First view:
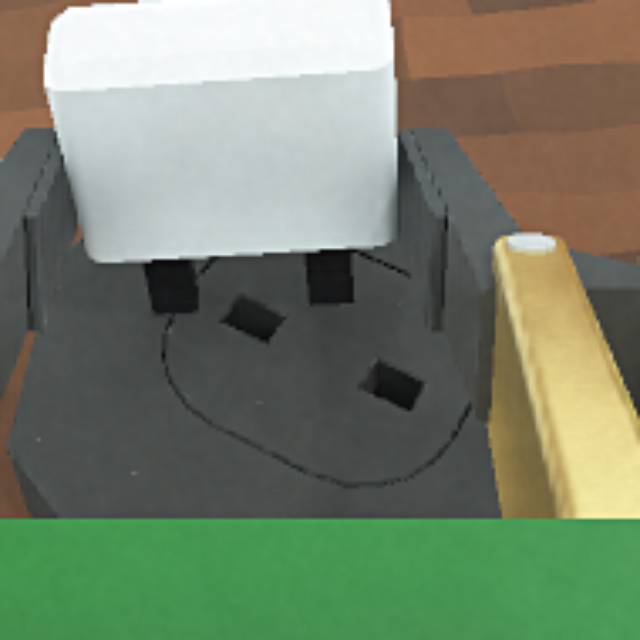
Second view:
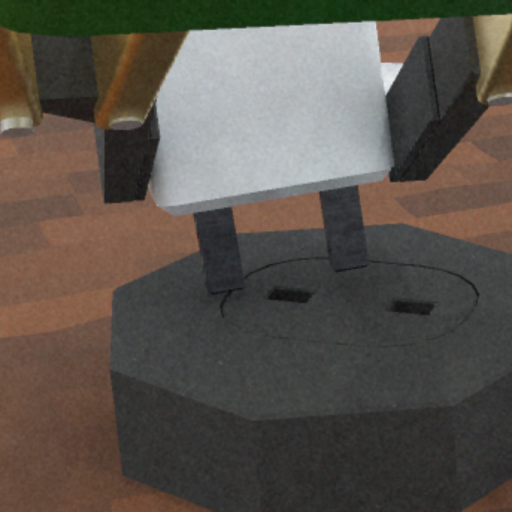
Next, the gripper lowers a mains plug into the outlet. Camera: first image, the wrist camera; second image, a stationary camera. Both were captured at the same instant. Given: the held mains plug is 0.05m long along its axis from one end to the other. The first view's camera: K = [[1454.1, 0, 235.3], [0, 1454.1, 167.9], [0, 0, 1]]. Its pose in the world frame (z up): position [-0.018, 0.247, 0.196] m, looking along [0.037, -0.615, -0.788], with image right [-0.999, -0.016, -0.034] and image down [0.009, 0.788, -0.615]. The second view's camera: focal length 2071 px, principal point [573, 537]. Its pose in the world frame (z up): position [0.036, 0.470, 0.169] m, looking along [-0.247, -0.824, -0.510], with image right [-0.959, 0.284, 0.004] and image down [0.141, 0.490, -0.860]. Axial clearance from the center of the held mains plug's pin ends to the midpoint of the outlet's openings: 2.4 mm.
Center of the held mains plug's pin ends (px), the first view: [253, 300]
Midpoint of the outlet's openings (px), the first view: [321, 350]
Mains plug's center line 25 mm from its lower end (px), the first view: [236, 175]
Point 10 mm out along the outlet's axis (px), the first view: [322, 312]
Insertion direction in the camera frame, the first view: [0.03, 0.62, 0.79]
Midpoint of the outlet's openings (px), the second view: [350, 300]
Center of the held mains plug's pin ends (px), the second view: [288, 278]
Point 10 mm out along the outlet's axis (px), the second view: [347, 246]
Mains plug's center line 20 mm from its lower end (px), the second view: [270, 166]
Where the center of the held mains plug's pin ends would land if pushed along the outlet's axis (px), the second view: [289, 291]
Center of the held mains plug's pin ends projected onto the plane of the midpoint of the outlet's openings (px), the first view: [254, 309]

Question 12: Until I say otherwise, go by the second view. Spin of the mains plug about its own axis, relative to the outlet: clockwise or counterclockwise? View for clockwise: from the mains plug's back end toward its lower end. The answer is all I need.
Counterclockwise

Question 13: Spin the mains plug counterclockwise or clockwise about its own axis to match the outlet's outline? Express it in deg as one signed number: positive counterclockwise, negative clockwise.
-30

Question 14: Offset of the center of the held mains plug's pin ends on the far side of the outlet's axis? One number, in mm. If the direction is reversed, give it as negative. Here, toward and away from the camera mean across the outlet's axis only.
5

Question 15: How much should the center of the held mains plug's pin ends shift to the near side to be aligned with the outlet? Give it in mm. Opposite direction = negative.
5

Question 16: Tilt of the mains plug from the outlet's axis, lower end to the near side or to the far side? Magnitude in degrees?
7° to the near side

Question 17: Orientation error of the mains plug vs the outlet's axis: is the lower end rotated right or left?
Right

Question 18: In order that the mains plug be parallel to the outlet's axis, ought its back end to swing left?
No

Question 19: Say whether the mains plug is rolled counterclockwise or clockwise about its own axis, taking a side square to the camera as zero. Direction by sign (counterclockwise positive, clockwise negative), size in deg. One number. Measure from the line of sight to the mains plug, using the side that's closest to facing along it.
7

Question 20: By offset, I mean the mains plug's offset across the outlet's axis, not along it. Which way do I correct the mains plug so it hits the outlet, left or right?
right

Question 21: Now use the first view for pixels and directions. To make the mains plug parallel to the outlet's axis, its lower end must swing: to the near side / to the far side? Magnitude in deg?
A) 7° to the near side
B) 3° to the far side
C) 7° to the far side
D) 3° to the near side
C

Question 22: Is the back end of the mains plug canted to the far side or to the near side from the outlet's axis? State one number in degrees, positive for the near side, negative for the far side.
-7
